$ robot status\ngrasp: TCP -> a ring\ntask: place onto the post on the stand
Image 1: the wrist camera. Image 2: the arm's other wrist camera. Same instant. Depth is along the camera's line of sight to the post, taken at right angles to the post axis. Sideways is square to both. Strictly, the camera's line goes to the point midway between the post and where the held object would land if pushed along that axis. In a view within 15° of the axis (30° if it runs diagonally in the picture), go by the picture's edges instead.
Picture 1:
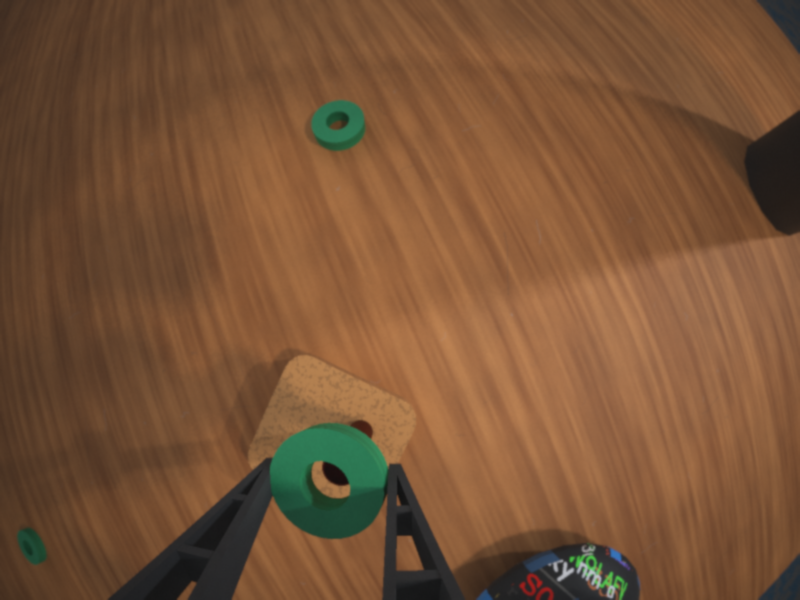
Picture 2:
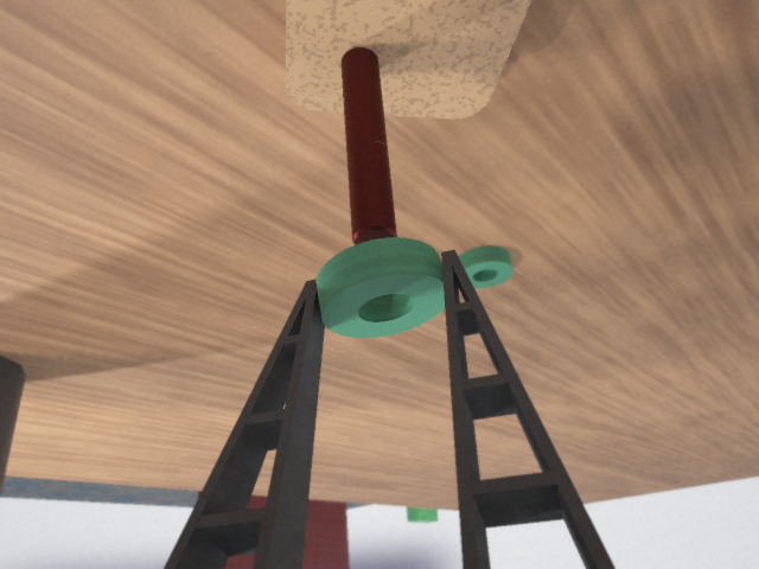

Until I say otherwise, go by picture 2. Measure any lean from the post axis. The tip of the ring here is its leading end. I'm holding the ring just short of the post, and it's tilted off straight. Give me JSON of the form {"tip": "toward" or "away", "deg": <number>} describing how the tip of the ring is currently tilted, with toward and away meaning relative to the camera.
{"tip": "away", "deg": 2}
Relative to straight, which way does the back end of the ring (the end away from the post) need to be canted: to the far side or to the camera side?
Far side
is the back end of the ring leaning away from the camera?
no
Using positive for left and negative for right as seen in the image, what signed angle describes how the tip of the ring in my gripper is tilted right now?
7°
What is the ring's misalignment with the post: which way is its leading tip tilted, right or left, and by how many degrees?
Left, 7 degrees
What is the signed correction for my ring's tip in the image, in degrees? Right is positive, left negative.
7°
